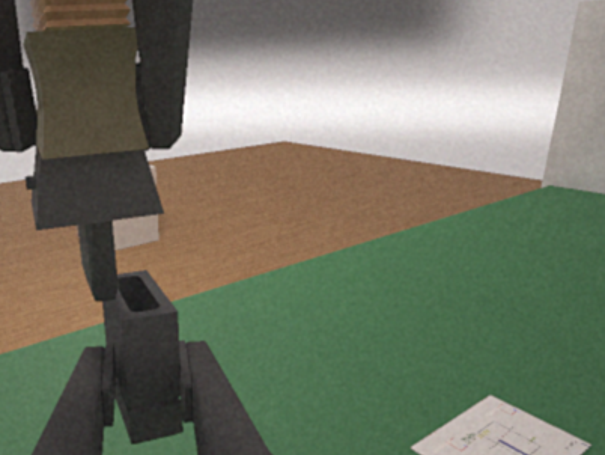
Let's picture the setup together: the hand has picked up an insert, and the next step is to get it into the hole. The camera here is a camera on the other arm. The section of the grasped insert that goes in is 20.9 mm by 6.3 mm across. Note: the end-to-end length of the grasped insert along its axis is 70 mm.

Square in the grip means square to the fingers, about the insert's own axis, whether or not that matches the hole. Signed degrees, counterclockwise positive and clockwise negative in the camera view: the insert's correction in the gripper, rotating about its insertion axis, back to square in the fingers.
-31°
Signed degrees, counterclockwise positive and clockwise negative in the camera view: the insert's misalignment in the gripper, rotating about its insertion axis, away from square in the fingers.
31°
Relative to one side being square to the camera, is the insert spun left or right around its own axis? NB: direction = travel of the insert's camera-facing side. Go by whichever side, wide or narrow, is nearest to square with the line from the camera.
right
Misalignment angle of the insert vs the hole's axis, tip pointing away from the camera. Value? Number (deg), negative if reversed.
0
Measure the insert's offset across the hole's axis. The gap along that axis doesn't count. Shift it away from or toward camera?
Toward
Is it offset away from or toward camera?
Away
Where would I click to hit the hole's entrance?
(135, 292)
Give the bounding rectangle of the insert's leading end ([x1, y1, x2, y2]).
[85, 274, 117, 303]
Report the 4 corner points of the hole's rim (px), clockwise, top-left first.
(112, 278), (138, 274), (162, 308), (131, 313)
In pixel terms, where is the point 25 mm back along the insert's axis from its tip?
(90, 189)
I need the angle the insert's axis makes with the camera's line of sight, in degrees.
67
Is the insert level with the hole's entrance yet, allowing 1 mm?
yes
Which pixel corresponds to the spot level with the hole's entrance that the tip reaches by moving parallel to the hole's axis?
(100, 288)
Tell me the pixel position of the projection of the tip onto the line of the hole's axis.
(135, 291)
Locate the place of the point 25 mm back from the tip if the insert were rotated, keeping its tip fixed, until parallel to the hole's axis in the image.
(91, 189)
